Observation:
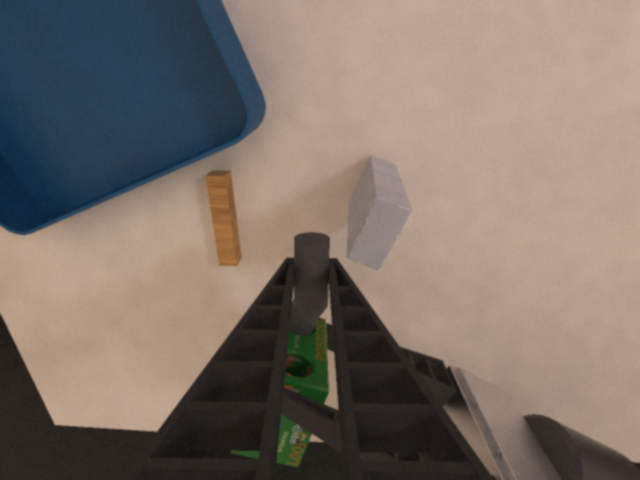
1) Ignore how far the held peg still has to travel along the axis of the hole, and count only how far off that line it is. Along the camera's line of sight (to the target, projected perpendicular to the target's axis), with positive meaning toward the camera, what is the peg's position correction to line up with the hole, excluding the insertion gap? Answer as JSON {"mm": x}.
{"mm": 4.2}
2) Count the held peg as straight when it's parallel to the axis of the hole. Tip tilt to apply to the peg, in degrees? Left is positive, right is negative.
+16°
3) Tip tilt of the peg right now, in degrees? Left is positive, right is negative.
-16°
